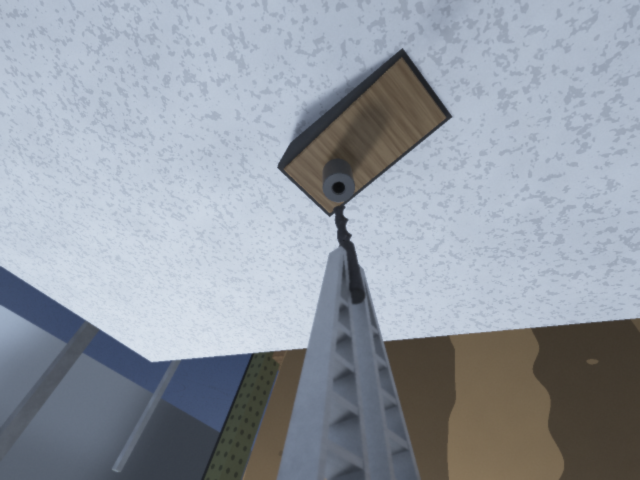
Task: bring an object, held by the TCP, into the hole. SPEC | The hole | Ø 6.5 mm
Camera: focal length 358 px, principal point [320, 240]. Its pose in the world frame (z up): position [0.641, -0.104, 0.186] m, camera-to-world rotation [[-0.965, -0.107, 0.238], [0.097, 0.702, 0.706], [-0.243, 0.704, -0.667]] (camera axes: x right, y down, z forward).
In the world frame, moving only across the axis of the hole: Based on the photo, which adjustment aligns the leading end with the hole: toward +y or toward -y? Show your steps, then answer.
Move to the right ≈ 0.7 mm, along [-0.96, -0.02, -0.27]
Move further from the camera ≈ 1.1 mm, along [-0.08, 0.98, 0.20]
y: 0.7 × -0.02 + 1.1 × 0.98 = 1.1 mm
Answer: +y

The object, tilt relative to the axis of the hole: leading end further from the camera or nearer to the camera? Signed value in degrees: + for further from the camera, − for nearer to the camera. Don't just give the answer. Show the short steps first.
If it were straight, the object would be seen about 28° from end-on
It's seen about 22° from end-on
Its tail end leans 28 - 22 = 6° nearer to the camera, so its leading end points further from the camera
Answer: 6

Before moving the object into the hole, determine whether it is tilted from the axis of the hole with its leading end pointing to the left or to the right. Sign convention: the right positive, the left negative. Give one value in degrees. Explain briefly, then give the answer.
Leading end at [339, 208]
50 mm back along its center line: [349, 263]
If it were straight, that would be at [346, 276]
The difference has a component of 4.6 px to the right
At about 2.98 px/mm, that's 4.6 / 2.98 = 1.5 mm
Its tail end leans asin(1.5 / 50) = 2° that way, so its leading end points to the left
Answer: -2

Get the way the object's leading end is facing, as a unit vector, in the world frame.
[0.28, 0.32, -0.91]

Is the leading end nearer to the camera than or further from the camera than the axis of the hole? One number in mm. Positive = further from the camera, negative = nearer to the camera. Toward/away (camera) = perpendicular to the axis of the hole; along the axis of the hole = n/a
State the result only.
-1.1

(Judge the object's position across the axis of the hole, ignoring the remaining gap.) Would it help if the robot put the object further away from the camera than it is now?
Yes

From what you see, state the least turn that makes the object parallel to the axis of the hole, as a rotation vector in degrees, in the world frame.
[-6, 2, -1]

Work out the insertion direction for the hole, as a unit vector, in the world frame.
[0.26, 0.21, -0.94]
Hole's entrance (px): [338, 188]
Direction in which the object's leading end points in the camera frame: [-0.02, -0.45, 0.89]
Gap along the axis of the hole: 24.0 mm
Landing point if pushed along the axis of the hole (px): [337, 186]
